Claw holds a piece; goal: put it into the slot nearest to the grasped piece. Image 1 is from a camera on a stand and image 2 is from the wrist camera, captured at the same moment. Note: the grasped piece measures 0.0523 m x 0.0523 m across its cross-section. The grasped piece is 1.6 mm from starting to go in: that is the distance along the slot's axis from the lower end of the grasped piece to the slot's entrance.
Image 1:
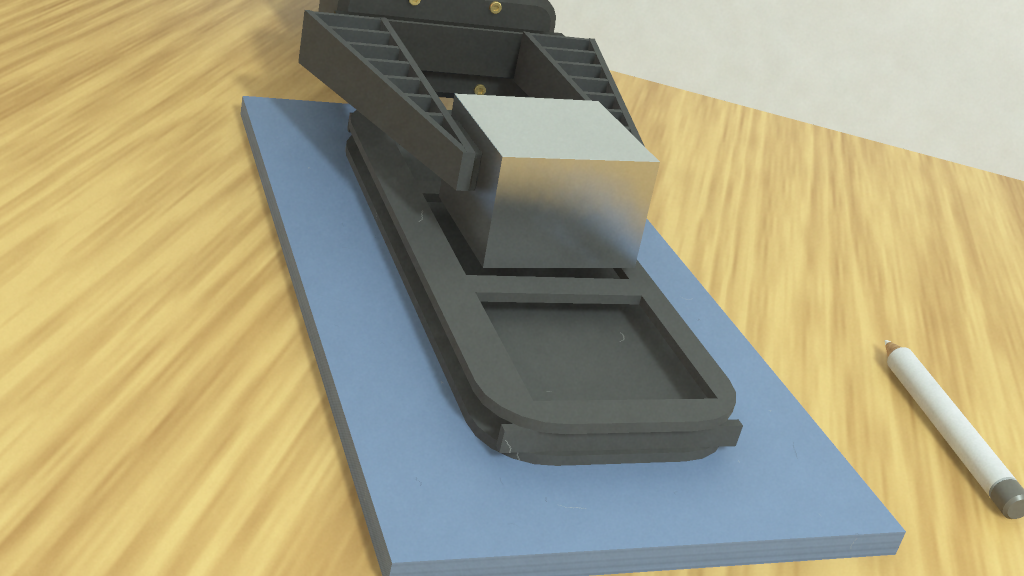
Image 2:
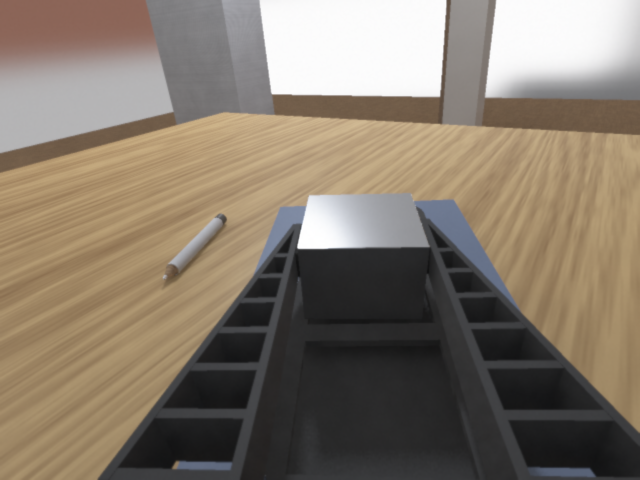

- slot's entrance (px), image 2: (367, 286)
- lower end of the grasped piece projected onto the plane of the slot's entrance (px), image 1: (532, 235)
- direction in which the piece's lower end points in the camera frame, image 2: [0.05, 0.86, 0.50]

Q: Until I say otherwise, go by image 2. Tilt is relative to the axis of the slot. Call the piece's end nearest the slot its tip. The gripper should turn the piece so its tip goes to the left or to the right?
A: So the tip goes to the right.

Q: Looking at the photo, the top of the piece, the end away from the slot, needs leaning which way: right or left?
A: left

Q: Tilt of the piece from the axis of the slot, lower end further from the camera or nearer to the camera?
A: further

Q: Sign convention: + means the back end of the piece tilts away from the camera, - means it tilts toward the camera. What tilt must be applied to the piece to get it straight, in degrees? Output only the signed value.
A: +2

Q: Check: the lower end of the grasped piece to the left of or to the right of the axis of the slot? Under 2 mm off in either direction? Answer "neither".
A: left

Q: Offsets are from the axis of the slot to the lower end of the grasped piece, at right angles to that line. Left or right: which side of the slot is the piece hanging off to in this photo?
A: left
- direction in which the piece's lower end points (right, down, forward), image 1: [-0.17, 0.87, 0.46]
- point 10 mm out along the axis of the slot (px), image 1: (528, 208)
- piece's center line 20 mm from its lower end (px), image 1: (544, 176)
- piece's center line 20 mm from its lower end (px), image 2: (360, 250)
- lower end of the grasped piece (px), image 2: (360, 283)
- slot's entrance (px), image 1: (522, 234)
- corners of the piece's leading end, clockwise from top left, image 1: (438, 196), (577, 199), (634, 268), (482, 268)
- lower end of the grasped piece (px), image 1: (533, 231)
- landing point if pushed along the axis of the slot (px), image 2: (360, 286)

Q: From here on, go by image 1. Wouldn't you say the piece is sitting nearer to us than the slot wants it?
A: No

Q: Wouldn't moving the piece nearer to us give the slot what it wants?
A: Yes
